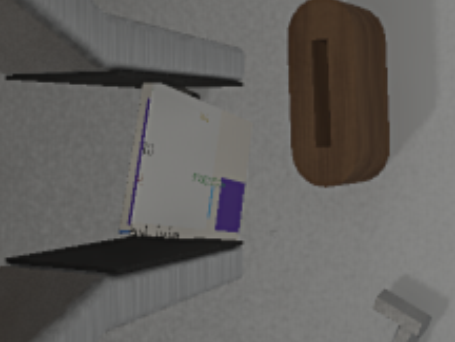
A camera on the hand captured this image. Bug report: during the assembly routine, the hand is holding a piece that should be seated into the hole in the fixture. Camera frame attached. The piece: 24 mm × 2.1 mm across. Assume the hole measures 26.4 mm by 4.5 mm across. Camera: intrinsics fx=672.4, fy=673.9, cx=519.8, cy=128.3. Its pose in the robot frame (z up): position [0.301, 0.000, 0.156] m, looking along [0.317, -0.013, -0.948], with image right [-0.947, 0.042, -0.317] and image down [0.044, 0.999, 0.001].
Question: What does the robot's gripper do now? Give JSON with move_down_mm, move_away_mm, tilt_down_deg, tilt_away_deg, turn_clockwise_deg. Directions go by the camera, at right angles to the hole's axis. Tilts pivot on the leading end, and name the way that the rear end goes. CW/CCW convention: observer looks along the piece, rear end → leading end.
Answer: {"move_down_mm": -19.4, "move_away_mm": 2.7, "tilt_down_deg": 12, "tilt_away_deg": 13, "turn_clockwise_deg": -3}
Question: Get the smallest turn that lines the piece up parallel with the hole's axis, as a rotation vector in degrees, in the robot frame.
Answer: [-11, 13, 0]
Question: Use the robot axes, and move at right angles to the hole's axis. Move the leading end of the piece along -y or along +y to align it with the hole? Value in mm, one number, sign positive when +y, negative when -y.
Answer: -19.5
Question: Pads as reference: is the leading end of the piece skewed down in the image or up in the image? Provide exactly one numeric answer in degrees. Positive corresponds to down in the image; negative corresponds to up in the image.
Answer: 12
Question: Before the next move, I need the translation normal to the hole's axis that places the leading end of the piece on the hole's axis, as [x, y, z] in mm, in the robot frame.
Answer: [2.1, -19.5, 0.0]
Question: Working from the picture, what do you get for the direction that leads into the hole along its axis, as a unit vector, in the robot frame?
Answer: [0.00, 0.00, -1.00]
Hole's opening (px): (320, 92)
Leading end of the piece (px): (240, 181)
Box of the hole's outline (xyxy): [311, 38, 330, 146]
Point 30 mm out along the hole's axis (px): (232, 85)
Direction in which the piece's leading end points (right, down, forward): [0.10, 0.20, 0.97]
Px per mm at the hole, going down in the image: 4.1
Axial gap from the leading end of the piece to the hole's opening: 31.0 mm
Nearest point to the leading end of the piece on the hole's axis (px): (229, 85)
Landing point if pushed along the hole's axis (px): (331, 171)
